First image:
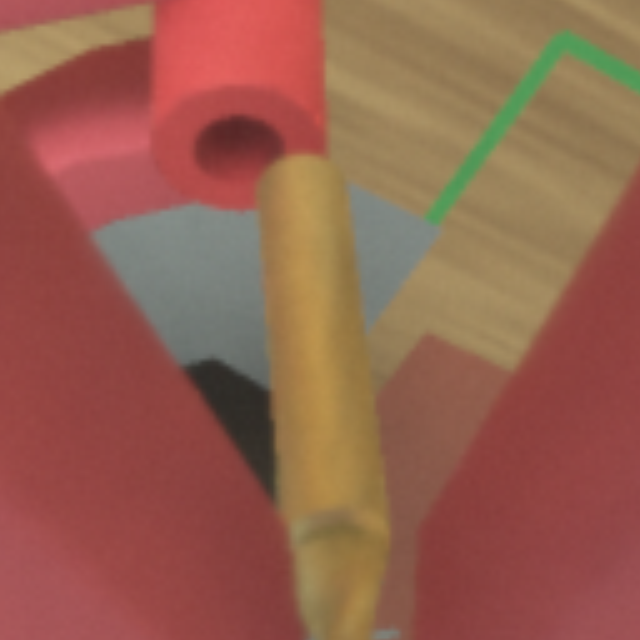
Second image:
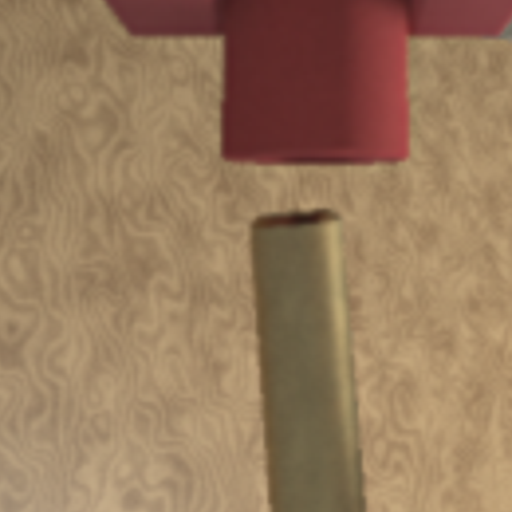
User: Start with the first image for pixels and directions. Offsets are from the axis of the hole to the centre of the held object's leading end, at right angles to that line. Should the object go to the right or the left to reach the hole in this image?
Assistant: The left
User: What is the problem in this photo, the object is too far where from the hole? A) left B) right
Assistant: B
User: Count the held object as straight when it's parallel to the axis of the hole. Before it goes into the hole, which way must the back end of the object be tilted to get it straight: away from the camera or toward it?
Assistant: The back end must be tilted 6° away from the camera.
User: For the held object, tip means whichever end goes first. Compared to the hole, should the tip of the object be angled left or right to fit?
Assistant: Right.
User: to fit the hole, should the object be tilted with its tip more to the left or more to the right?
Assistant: right
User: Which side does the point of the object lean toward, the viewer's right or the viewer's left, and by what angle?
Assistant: The viewer's left, 3°
